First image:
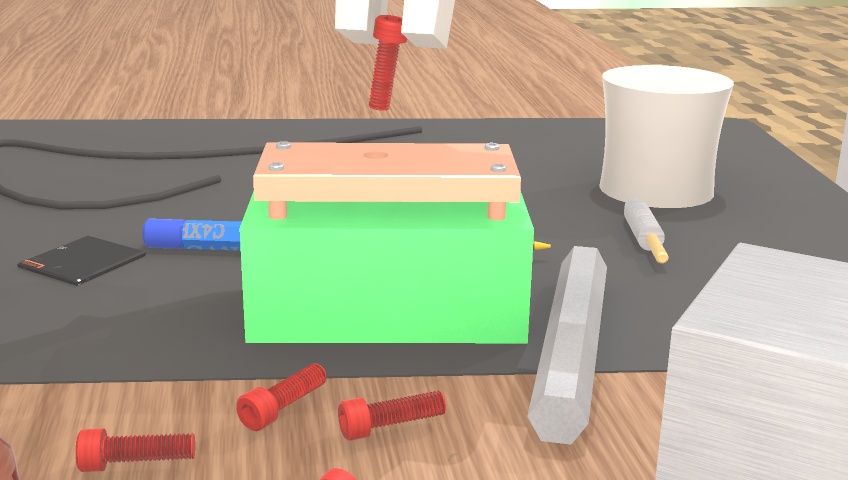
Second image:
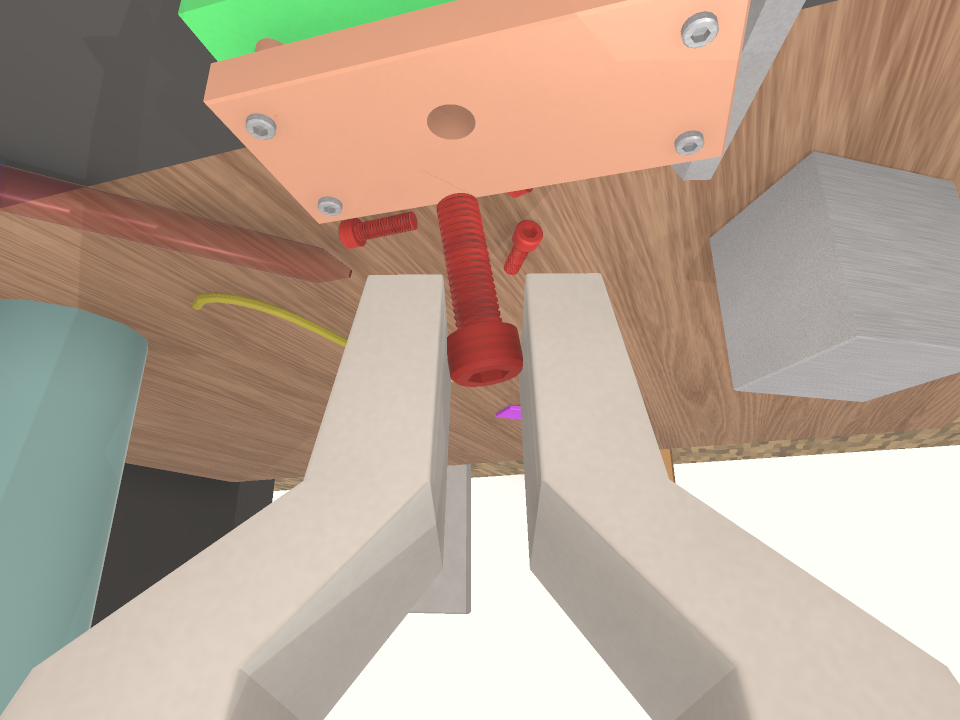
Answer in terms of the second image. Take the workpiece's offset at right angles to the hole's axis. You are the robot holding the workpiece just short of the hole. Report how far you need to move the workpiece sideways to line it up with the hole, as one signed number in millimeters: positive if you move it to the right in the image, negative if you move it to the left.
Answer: -1 mm
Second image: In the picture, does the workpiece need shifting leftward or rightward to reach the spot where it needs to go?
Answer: It needs shifting leftward.
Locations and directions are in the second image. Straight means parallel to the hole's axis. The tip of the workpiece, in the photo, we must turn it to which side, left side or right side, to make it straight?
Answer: right
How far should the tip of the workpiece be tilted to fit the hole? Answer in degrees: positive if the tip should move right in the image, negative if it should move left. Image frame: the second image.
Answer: +10°
